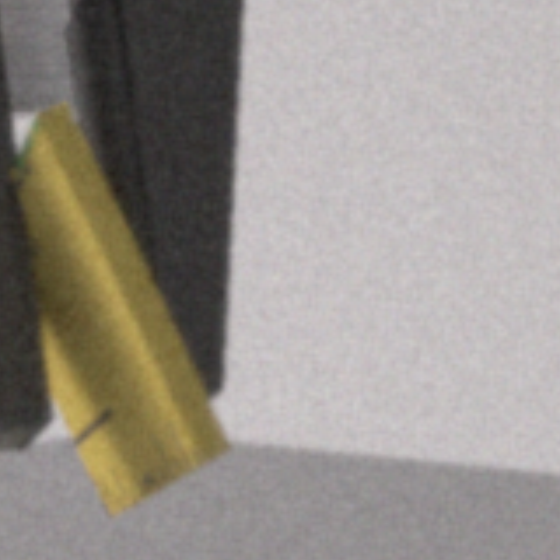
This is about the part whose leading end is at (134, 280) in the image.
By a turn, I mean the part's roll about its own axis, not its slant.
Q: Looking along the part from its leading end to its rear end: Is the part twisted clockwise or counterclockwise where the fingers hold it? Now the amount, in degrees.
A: 17.9° counterclockwise
